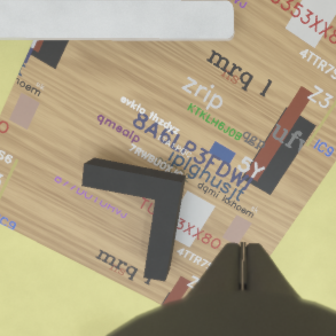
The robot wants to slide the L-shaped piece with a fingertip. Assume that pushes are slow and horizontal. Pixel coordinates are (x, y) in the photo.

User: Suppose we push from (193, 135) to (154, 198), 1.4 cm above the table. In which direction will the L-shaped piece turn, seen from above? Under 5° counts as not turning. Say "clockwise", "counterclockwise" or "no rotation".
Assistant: no rotation
